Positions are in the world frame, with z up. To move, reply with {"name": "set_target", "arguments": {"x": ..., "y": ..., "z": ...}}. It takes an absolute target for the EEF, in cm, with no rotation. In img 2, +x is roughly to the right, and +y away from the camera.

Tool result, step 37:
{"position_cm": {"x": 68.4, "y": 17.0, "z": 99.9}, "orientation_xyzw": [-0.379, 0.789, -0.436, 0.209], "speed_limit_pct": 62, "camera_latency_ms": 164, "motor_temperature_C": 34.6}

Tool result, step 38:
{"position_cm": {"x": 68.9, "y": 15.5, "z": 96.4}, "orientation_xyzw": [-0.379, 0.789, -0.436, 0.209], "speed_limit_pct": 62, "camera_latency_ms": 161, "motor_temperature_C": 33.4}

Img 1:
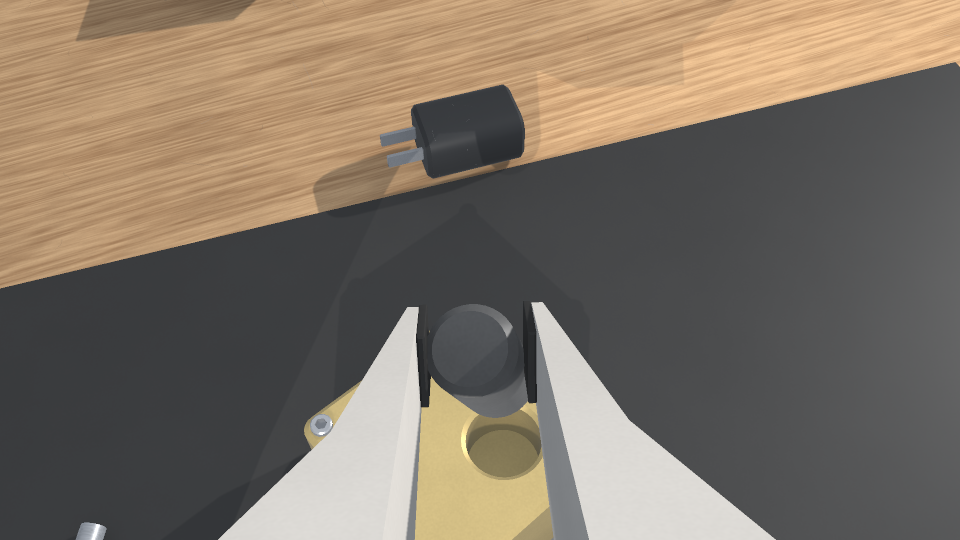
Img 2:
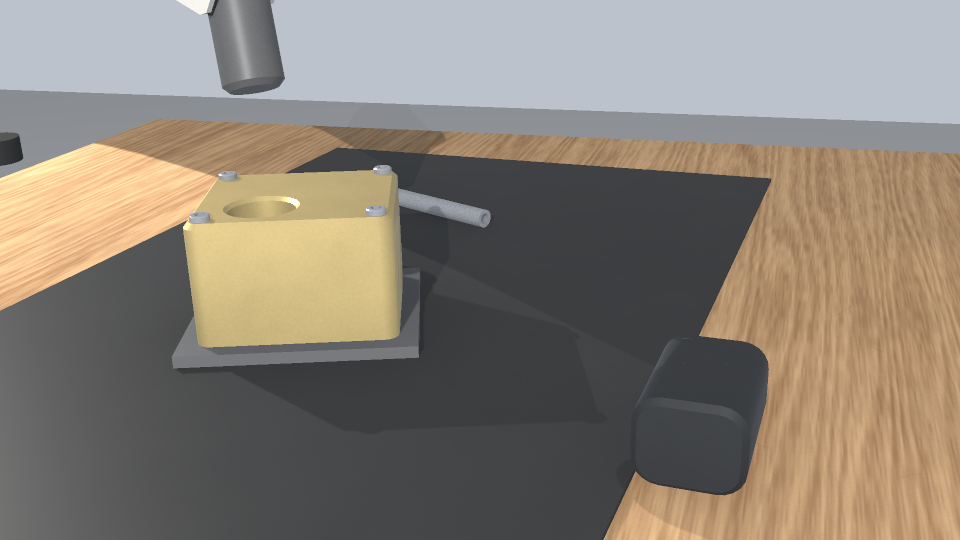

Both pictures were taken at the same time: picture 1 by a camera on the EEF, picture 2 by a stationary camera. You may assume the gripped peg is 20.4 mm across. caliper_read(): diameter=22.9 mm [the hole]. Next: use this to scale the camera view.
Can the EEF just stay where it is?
{"name": "set_target", "arguments": {"x": 68.9, "y": 15.5, "z": 96.4}}

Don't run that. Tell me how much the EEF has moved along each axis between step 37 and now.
{"x": 0.5, "y": -1.5, "z": -3.5}

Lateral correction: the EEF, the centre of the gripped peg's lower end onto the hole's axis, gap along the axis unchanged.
{"name": "set_target", "arguments": {"x": 68.8, "y": 15.3, "z": 96.4}}

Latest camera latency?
161 ms
